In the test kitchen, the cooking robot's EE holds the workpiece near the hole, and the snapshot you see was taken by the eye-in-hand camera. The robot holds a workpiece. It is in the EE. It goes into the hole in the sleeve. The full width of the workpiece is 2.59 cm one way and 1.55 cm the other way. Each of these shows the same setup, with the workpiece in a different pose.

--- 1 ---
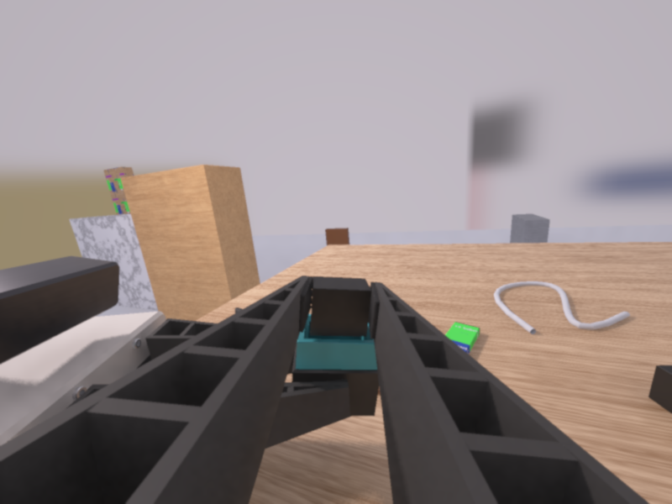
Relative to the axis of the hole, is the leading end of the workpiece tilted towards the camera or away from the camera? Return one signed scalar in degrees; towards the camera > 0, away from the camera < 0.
0

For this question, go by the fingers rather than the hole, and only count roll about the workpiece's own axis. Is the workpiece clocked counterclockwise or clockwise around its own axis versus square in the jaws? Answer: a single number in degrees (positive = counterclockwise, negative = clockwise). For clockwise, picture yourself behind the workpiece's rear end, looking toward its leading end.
7
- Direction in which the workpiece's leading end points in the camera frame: [-0.08, 0.96, 0.26]
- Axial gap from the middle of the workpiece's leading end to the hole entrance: 0.2 mm

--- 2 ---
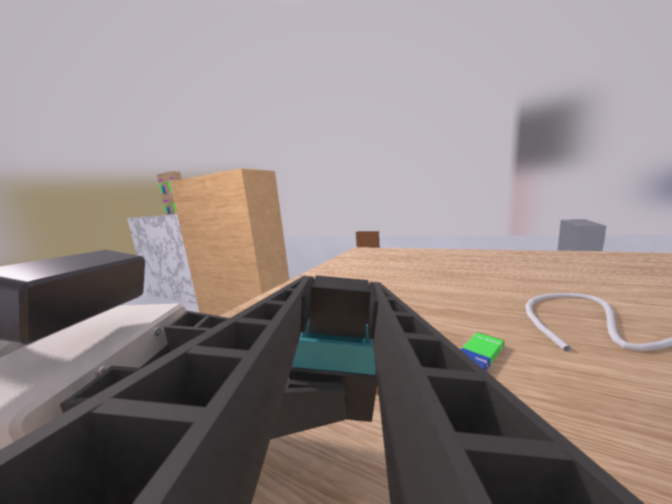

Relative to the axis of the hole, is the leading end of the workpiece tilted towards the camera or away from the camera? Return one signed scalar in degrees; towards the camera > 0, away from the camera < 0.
0

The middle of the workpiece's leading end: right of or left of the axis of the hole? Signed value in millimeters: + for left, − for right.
0.0

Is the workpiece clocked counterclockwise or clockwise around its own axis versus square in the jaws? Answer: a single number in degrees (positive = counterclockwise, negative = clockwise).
0
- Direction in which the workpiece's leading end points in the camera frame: [-0.08, 0.96, 0.25]
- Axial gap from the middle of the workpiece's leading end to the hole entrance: 0.5 mm

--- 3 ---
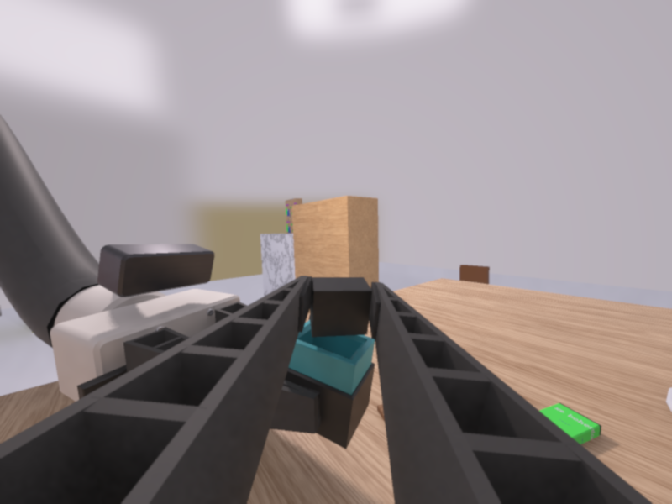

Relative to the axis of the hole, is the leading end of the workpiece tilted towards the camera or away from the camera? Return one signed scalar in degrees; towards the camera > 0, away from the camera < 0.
-7

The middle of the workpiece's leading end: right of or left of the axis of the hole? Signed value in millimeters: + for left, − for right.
-2.8

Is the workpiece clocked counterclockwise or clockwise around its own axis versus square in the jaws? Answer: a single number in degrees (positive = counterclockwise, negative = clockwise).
12
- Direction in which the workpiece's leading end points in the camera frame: [-0.07, 0.95, 0.30]
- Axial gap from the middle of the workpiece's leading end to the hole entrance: 4.4 mm

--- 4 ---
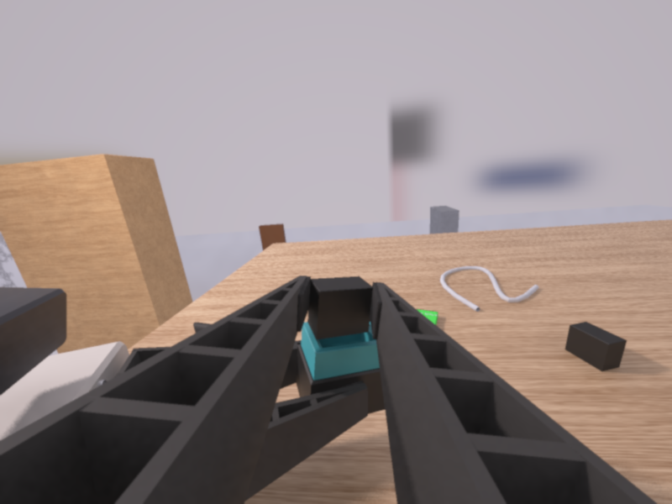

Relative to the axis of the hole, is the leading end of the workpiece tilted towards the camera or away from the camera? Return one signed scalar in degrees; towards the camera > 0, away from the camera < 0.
0

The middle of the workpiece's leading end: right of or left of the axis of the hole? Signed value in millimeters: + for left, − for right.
3.7

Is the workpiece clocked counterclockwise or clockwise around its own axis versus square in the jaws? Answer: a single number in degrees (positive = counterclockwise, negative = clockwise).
23
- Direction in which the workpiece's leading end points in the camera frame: [-0.08, 0.96, 0.25]
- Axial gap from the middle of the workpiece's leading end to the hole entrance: 2.6 mm
